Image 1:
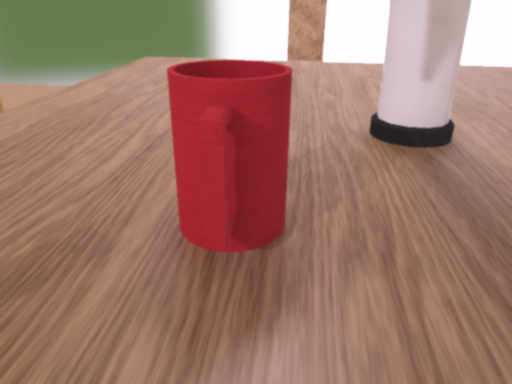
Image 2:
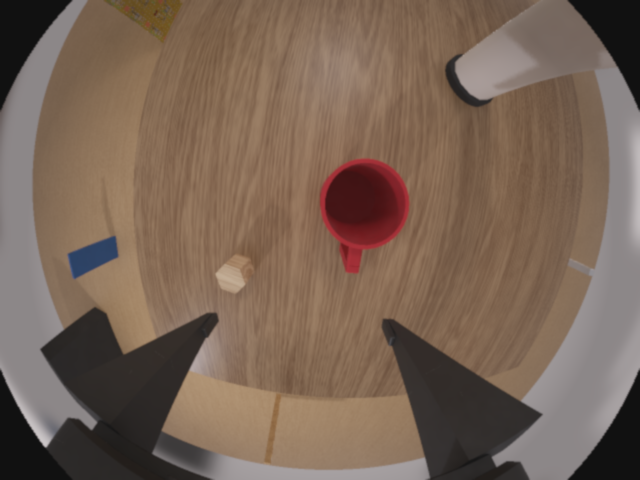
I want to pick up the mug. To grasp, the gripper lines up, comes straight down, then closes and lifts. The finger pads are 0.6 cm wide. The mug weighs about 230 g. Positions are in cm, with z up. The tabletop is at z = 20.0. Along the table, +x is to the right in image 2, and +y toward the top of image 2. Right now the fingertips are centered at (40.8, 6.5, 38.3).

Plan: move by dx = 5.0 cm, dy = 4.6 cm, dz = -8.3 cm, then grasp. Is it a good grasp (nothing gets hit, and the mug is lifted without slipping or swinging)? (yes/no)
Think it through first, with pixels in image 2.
Open fingertips: (313, 209) and (414, 213)
Their height above the table: 9.9 cm
Way in: clear.
The fingers overlap it by 0.6 cm from their tips.
Width at the pads: 7.1 cm
Once gripped, the pads press on it about 10° from head-on.
Weight: about 230 g
Center of mass: (354, 205), 0.2 cm horizontally from the middle of where it's gripped
The pads can hold that.
Answer: yes

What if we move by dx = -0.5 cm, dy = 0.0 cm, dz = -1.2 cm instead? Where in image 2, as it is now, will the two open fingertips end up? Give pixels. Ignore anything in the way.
(218, 304) and (367, 311)

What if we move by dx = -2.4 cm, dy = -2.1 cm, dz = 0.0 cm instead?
(192, 338) and (334, 353)

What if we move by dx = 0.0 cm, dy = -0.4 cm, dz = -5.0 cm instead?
(246, 284) and (363, 287)

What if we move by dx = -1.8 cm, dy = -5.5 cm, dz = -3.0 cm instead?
(228, 349) and (338, 357)

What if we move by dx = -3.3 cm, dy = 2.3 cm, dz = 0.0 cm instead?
(162, 274) and (318, 284)

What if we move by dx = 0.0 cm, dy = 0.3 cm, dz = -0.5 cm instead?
(220, 308) and (380, 313)

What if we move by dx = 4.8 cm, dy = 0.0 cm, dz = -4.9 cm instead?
(310, 281) and (424, 279)

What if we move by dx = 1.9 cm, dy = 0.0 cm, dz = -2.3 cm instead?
(260, 298) and (400, 298)
